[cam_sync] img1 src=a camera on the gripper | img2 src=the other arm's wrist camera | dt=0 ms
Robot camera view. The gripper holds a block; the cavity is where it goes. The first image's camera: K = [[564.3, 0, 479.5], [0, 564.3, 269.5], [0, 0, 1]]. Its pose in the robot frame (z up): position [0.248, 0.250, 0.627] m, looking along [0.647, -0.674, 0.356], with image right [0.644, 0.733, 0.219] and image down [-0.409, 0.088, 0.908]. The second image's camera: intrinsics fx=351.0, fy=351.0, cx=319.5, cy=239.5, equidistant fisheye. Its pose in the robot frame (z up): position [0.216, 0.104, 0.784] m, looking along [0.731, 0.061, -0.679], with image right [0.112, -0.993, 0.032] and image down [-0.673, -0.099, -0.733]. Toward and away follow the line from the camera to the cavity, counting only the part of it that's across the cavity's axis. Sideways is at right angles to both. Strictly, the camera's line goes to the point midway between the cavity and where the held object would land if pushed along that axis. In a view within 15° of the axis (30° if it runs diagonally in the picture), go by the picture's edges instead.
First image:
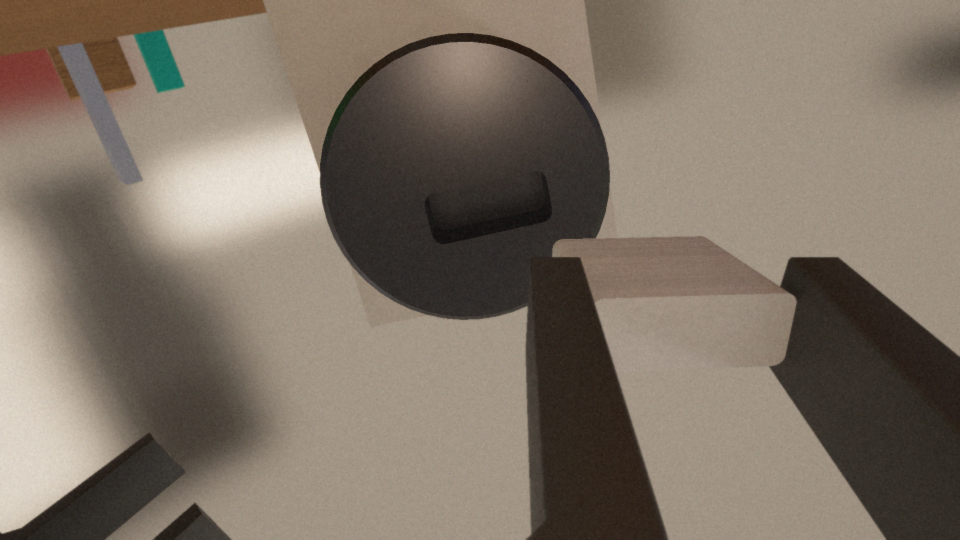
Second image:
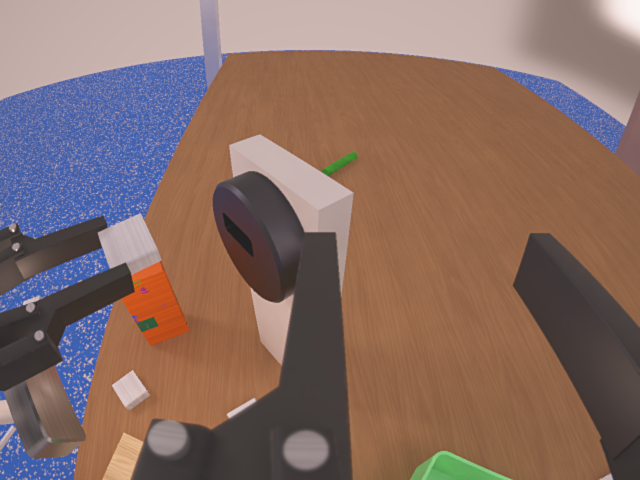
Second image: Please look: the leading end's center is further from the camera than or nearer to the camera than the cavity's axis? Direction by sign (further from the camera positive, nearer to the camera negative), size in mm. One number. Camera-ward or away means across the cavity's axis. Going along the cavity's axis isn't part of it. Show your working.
The second image: leading end at (150, 236), cavity at (237, 234)
The first image: leading end at (629, 267), cavity at (488, 208)
Let g be the gap along the axis, d the offset away from the second image's camera, and s the offset downward in the second image
s ≈ -18.9 mm
In the second image it looks 42.1 mm out along the axis: 0.95 g + 0.31 d + 0.02 s = 42.1
In the first image it looks 14.0 mm out along the axis: 0.26 g - 0.68 d - 0.69 s = 14.0
Solving: g = 40.2 mm, d = 13.9 mm
Answer: 13.9
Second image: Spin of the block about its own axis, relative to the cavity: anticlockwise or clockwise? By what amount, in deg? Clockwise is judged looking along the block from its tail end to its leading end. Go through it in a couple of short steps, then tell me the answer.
Across its leading end, its midline runs from (142, 218) to (159, 255)
Matched to the cavity, that would run from (143, 222) to (158, 251)
So it's rolled about 13° clockwise
Answer: Clockwise, 13°
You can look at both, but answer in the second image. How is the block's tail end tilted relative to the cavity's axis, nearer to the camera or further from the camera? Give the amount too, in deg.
Further, 2°
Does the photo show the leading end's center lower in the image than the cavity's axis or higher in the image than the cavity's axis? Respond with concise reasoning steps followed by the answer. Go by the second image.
Leading end at (150, 236), cavity at (237, 234)
Gap along the axis ≈ 40.1 mm
Pushed straight in, it lands at (215, 205)
Its miss has a component of 35.2 px toward the top of the picture
Scale that way ≈ 1.86 px/mm
Offset = 35.2 / 1.86 = 18.9 mm
Answer: Higher
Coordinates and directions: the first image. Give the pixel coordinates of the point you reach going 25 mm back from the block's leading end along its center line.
(688, 330)
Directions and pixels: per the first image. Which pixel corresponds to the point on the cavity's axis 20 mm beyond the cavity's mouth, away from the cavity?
(492, 232)
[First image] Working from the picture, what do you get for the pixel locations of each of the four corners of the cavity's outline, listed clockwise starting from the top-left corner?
(421, 196), (544, 168), (554, 220), (435, 246)
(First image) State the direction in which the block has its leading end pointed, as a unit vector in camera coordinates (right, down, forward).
[-0.07, -0.35, 0.93]
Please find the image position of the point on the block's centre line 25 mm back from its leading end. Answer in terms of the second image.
(108, 256)
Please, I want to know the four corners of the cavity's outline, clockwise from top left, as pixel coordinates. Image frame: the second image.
(222, 210), (251, 240), (254, 259), (225, 229)
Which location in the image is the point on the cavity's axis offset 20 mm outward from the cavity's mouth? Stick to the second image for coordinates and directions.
(204, 251)
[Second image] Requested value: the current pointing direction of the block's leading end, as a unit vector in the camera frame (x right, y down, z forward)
[0.79, -0.40, 0.47]
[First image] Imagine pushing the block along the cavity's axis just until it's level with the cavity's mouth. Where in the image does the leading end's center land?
(584, 208)
